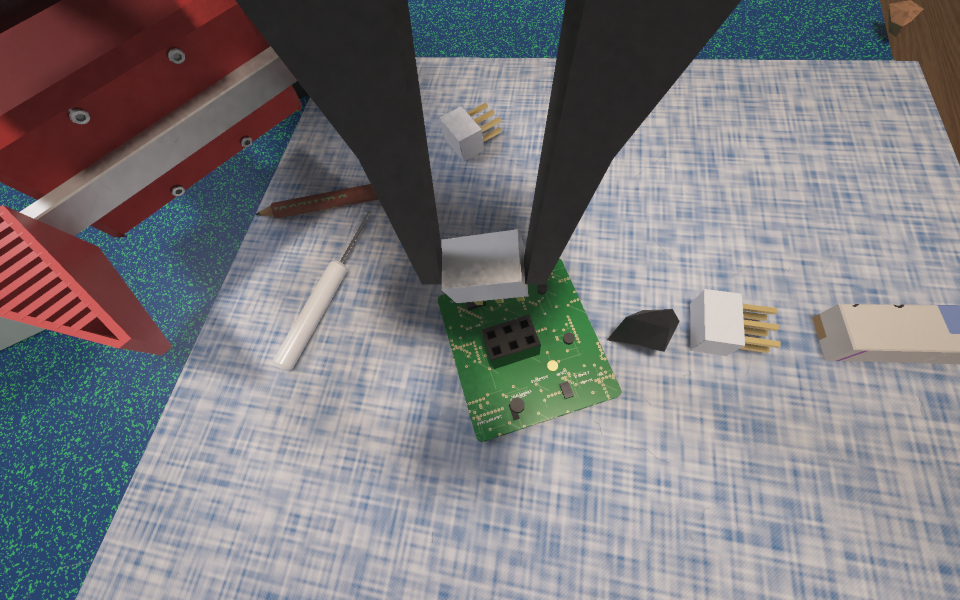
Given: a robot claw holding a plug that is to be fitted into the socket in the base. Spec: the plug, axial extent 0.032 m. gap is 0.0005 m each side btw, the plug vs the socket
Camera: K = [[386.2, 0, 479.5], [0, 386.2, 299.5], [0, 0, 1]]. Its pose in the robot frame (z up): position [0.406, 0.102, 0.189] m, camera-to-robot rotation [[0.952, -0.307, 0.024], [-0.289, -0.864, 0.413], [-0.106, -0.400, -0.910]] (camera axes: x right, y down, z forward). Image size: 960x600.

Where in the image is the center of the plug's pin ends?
(499, 290)

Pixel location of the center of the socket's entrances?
(510, 336)

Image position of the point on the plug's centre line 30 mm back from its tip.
(481, 261)

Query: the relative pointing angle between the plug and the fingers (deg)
18.8 deg

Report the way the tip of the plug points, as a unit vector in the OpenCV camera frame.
[0.24, 0.27, 0.93]

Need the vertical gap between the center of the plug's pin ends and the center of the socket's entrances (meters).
0.033 m

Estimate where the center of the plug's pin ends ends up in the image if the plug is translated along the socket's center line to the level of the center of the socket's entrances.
(504, 320)

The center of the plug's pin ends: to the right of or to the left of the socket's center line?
Left

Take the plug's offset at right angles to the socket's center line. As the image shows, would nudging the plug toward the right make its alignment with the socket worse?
No

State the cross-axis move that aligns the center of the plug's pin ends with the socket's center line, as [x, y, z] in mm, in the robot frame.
[0.4, -8.3, 0.0]

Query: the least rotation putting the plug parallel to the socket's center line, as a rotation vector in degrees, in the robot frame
[-4, 10, 0]

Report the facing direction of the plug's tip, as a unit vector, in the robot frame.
[0.17, 0.08, -0.98]

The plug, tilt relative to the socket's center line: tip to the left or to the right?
Right

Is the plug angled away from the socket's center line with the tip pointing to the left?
No

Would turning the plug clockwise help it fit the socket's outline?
No.

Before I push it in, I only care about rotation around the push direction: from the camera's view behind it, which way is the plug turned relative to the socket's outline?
Clockwise

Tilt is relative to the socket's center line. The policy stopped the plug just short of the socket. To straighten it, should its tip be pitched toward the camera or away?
Its tip should be pitched toward the camera.

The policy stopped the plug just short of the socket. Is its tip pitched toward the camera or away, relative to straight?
Its tip is pitched away from the camera.

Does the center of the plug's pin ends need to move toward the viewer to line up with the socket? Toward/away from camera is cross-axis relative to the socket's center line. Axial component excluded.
Yes

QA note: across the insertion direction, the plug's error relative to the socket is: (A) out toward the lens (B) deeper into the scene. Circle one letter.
B
